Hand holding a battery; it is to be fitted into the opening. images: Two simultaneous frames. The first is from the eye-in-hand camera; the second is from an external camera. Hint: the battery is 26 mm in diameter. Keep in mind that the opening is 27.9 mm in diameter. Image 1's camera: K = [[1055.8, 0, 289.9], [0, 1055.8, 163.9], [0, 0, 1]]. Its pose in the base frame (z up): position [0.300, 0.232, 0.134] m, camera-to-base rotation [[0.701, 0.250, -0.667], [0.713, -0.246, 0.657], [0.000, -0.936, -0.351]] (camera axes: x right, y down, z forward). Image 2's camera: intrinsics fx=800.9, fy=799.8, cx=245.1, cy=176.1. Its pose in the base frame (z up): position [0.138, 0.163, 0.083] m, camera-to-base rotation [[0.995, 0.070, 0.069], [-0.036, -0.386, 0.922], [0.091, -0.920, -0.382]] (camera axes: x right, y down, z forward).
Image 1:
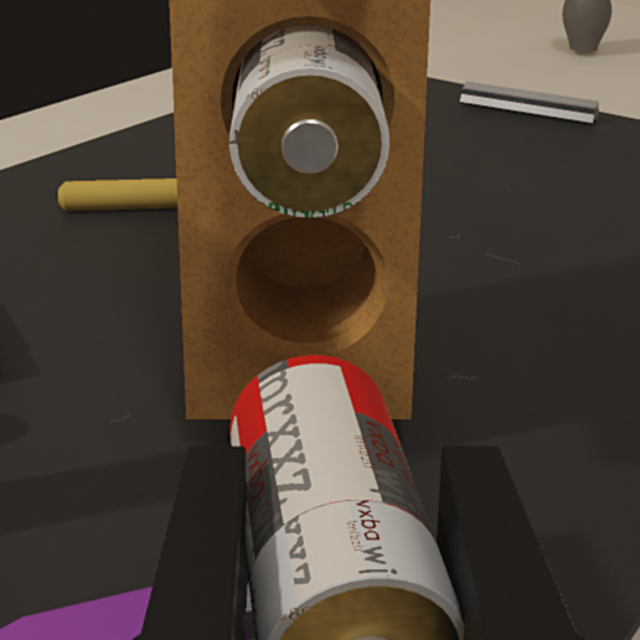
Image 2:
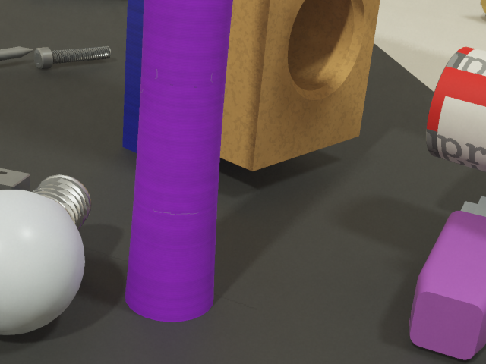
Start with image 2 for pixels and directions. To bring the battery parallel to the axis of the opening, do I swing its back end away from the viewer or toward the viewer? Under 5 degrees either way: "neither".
toward
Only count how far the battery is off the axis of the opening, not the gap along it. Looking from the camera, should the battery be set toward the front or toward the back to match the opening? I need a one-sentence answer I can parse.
It should be set toward the front.
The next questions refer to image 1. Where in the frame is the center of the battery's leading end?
(308, 422)
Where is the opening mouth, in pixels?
(306, 285)
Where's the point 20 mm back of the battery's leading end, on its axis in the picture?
(327, 501)
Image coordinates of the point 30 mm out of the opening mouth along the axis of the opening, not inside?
(308, 367)
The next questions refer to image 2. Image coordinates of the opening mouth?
(327, 39)
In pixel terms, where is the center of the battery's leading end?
(449, 101)
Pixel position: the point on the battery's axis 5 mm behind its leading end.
(470, 107)
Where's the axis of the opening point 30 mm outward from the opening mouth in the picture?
(430, 67)
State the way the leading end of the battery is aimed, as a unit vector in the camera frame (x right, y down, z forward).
[-0.81, -0.30, 0.50]
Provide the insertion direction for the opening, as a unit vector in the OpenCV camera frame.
[-0.73, -0.32, 0.60]
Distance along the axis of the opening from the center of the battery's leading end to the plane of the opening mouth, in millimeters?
36.4 mm
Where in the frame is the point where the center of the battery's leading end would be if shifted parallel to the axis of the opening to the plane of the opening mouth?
(324, 64)
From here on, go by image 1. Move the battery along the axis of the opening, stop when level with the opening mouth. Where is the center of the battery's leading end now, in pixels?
(305, 315)
